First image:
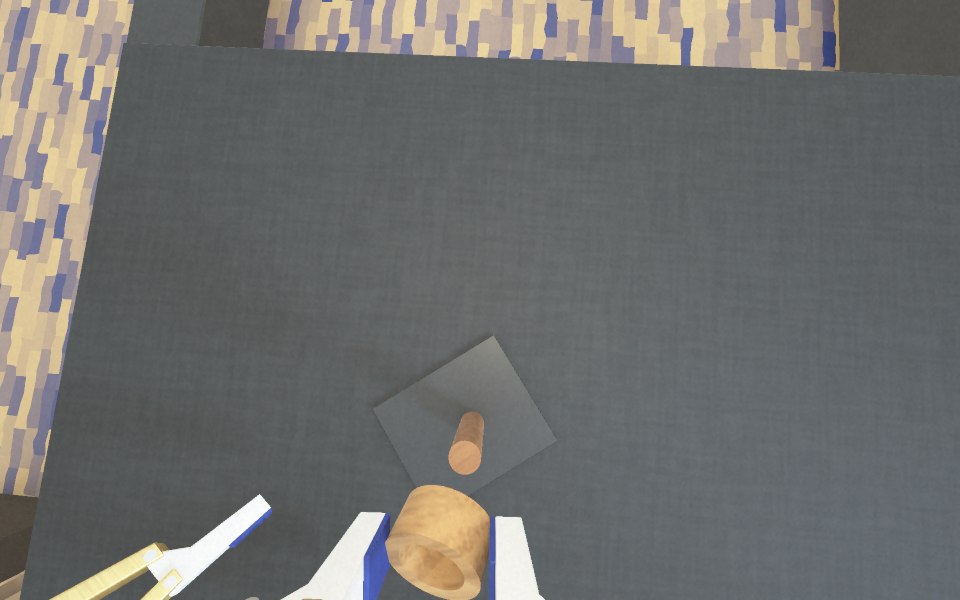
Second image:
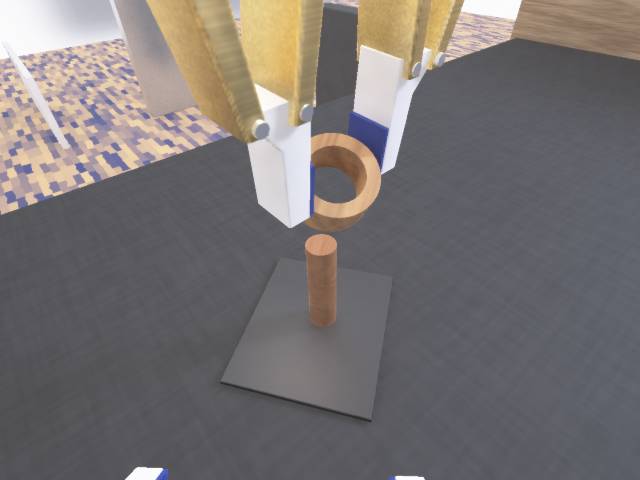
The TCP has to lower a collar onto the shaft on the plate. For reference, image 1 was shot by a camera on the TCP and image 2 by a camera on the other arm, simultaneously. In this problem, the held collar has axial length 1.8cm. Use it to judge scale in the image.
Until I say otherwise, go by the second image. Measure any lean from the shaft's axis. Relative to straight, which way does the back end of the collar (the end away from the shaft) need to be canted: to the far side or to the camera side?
Far side
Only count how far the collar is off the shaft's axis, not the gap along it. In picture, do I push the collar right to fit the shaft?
No
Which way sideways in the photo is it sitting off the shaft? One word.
right
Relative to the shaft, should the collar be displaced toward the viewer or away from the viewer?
Away from the viewer
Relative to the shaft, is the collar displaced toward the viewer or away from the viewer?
Toward the viewer
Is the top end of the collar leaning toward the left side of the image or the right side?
Right side
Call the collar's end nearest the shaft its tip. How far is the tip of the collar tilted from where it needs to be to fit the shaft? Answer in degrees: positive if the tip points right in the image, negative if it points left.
-9°
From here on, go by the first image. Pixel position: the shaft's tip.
x=464, y=457
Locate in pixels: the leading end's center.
x=449, y=517
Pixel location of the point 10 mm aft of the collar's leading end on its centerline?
x=439, y=544
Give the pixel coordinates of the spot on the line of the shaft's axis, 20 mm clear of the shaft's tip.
x=461, y=474
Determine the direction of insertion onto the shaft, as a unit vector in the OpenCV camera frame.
[0.04, 0.09, 0.99]
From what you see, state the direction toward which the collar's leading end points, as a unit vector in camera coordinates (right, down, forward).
[0.29, -0.41, 0.87]
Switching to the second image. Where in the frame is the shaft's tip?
x=321, y=244
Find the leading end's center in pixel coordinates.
x=328, y=192
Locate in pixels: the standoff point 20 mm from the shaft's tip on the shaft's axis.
x=320, y=213
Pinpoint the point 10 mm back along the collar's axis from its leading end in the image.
x=332, y=182
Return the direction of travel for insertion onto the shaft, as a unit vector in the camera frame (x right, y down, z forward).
[0.02, 0.75, 0.67]
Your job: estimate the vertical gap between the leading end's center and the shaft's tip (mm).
37.7
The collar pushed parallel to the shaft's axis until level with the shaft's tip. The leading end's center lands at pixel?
x=329, y=255
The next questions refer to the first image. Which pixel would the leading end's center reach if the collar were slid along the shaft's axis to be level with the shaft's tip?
x=459, y=475
